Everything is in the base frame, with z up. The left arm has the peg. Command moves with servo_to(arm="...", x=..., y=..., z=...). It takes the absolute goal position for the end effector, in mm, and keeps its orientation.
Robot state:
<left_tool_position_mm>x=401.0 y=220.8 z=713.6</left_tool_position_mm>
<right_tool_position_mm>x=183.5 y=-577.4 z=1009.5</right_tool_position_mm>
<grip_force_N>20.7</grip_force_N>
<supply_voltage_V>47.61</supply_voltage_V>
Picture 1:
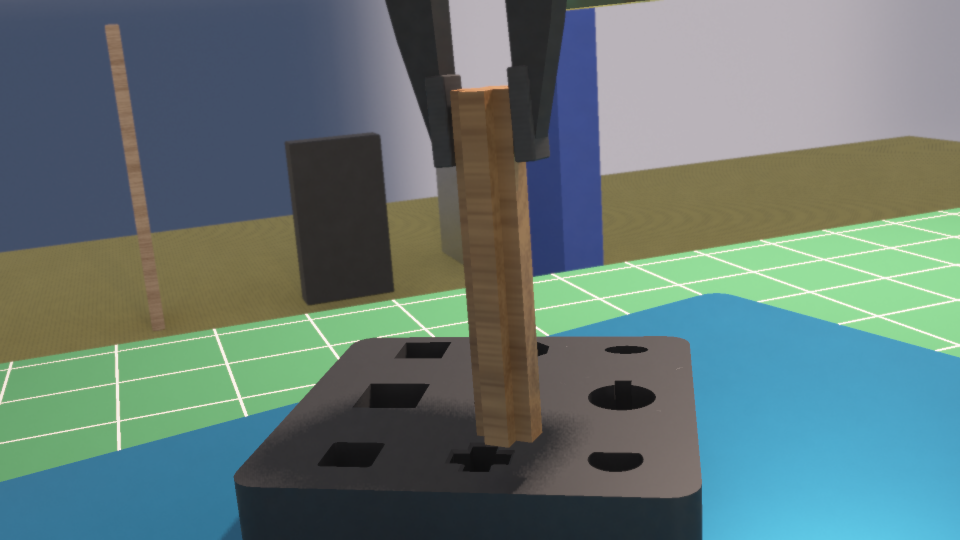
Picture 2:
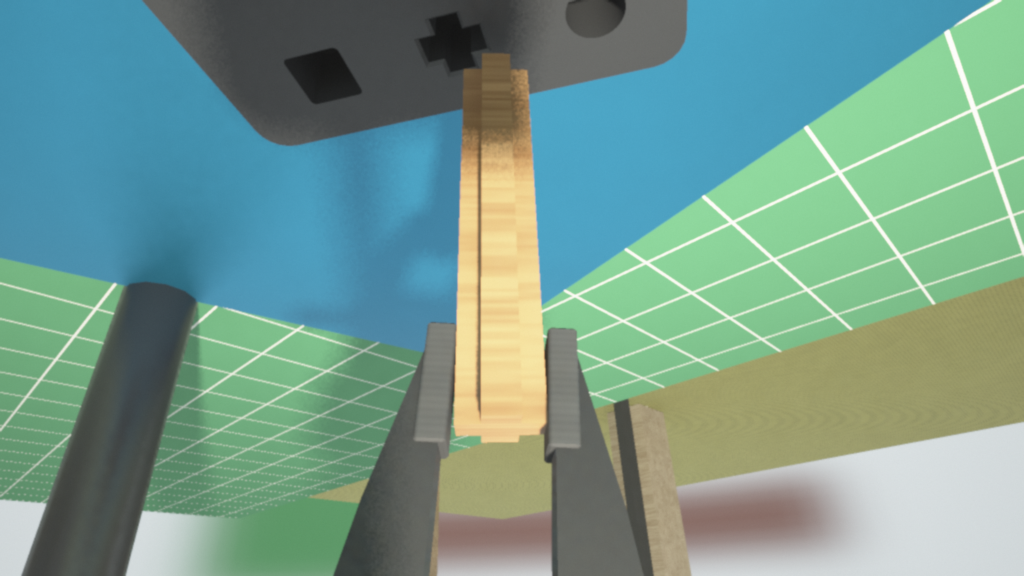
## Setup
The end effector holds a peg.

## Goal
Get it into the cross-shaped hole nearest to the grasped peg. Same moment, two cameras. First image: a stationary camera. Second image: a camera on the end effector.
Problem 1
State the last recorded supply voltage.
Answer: 47.61 V
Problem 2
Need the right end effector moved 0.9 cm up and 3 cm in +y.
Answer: servo_to(arm="right", x=183.5, y=-547.4, z=1018.5)
